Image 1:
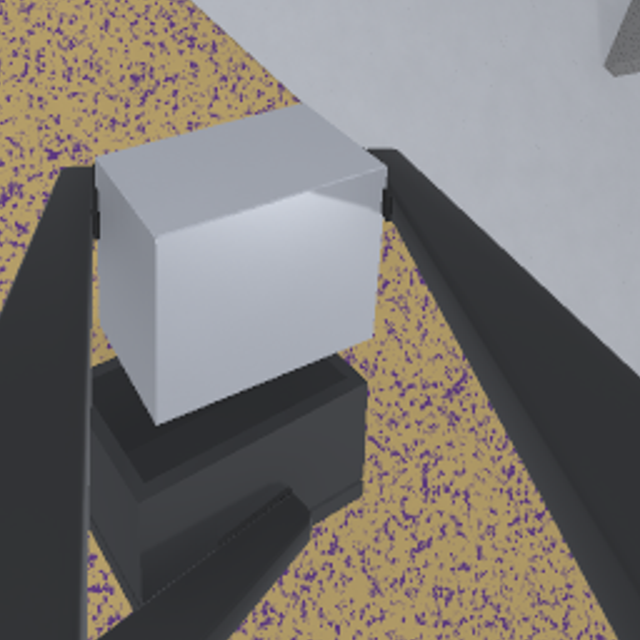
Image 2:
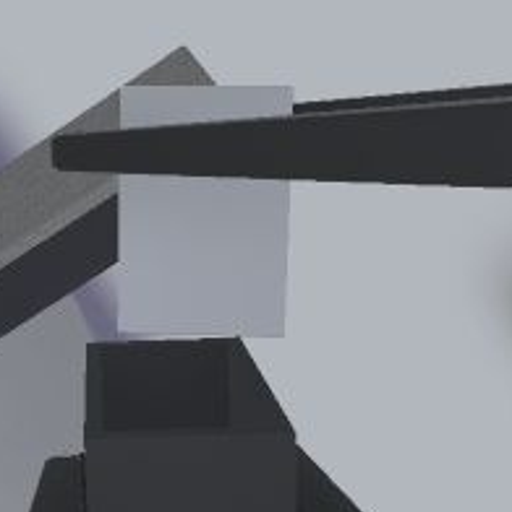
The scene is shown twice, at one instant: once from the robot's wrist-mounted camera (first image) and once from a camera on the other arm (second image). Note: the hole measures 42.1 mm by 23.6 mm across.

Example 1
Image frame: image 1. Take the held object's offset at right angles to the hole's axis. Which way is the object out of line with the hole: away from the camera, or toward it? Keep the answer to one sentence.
It is out of line toward the camera.

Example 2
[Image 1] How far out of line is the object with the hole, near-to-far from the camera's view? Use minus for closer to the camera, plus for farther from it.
-2.2 mm

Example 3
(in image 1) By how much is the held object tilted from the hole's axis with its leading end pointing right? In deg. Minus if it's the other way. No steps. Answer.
-1

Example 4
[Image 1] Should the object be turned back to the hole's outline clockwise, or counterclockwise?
counterclockwise

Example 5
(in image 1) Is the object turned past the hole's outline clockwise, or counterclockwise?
clockwise

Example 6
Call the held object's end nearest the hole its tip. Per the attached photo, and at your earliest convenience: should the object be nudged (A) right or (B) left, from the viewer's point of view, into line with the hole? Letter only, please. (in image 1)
B

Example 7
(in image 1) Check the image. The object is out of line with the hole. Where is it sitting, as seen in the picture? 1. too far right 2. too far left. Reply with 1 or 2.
1

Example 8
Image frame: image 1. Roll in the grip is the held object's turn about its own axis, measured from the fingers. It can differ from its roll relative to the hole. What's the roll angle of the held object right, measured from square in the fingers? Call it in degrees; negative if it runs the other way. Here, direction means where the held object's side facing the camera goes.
22

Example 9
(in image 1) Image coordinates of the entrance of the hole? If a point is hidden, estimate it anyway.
[213, 380]

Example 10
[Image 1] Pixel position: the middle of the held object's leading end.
[234, 332]

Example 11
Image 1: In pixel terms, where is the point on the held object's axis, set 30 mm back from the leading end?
[238, 184]

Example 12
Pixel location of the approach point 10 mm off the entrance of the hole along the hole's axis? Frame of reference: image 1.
[212, 334]

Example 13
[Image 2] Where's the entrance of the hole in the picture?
[174, 380]

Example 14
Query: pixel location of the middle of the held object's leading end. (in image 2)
[195, 301]

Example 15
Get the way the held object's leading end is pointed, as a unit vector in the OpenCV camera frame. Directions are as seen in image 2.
[0.00, 0.99, 0.15]

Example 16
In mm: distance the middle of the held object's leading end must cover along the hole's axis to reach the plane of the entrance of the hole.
12.6 mm

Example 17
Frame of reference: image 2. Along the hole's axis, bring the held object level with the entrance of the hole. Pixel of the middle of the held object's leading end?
[197, 375]

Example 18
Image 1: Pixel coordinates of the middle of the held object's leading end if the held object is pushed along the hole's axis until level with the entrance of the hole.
[234, 391]

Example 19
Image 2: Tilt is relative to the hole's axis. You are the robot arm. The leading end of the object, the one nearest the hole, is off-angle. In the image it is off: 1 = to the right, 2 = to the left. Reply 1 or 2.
2

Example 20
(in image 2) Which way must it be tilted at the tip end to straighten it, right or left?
right
